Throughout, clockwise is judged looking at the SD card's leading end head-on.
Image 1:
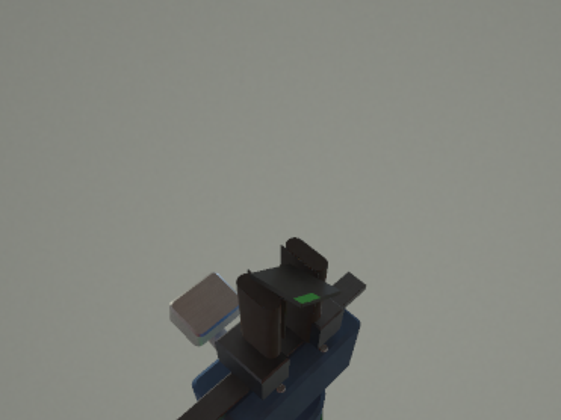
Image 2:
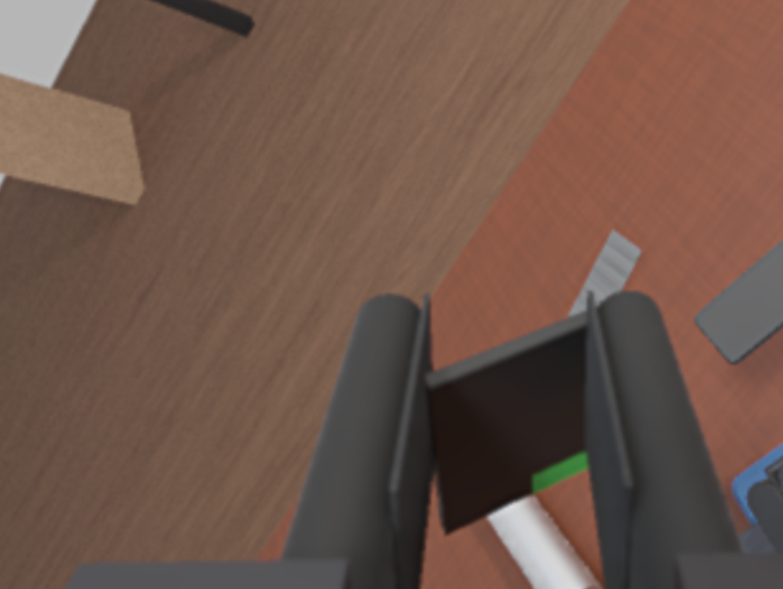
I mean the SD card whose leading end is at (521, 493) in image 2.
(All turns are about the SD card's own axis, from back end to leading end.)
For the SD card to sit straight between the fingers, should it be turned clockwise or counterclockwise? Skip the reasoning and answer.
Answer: counterclockwise
